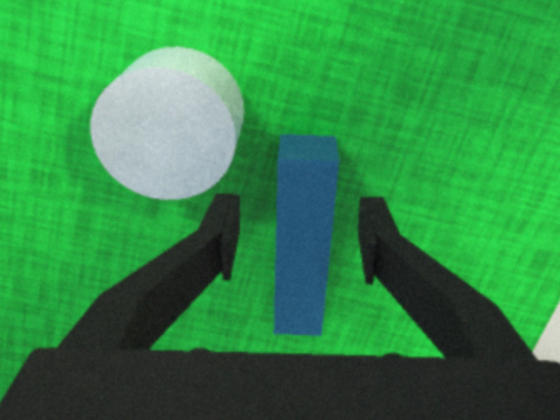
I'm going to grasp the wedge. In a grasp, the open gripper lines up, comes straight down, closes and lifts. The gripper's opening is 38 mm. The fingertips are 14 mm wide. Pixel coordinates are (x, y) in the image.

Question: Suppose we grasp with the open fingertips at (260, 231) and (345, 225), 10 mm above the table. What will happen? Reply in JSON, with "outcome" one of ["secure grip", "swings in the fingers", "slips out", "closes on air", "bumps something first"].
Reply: {"outcome": "secure grip"}
